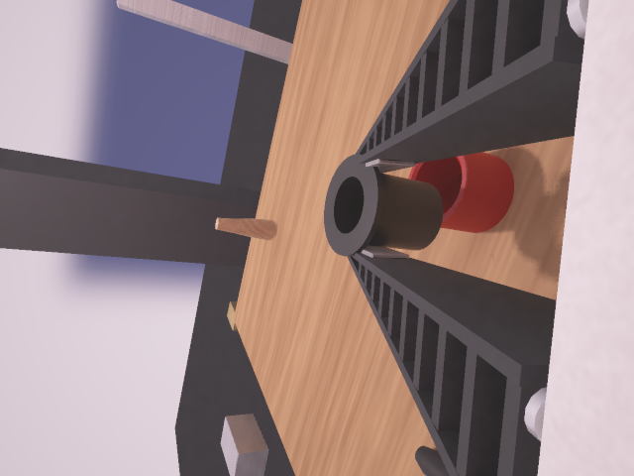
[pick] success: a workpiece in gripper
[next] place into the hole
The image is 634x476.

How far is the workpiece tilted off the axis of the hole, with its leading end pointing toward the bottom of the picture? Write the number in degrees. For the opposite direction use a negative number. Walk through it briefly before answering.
Leading end at (417, 216)
30 mm back along its center line: (350, 205)
If it were straight, that would be at (351, 205)
The difference has a component of 0.6 px toward the bottom of the picture
At about 2.9 px/mm, that's 0.6 / 2.9 = 0.2 mm
Its back end leans asin(0.2 / 30) = 0° that way
Answer: 0
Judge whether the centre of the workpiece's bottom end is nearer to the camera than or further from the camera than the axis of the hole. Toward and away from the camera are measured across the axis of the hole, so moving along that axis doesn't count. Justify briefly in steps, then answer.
Leading end at (417, 216), hole at (433, 183)
Gap along the axis ≈ 16.4 mm
Pushed straight in, it lands at (449, 221)
Its miss has a component of 24.6 px nearer to the camera
Scale that way ≈ 1.72 px/mm
Offset = 24.6 / 1.72 = 14.3 mm
Answer: nearer
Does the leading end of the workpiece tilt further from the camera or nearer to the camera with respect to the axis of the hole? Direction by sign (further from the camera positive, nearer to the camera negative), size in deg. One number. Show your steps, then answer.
If it were straight, the workpiece would be seen about 50° from end-on
It's seen about 50° from end-on
Its back end leans 50 - 50 = 0°
Answer: 0
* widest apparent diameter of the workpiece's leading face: 69 px
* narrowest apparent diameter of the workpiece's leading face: 45 px
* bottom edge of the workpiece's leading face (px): (410, 249)
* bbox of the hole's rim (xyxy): [411, 150, 459, 216]
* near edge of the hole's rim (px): (457, 187)
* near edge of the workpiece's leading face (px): (441, 222)
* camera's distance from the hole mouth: 17.6 cm
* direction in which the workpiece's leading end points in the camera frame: [0.89, 0.10, 0.44]
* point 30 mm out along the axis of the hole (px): (375, 170)
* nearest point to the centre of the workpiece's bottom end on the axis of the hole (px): (403, 177)
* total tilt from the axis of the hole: 0°
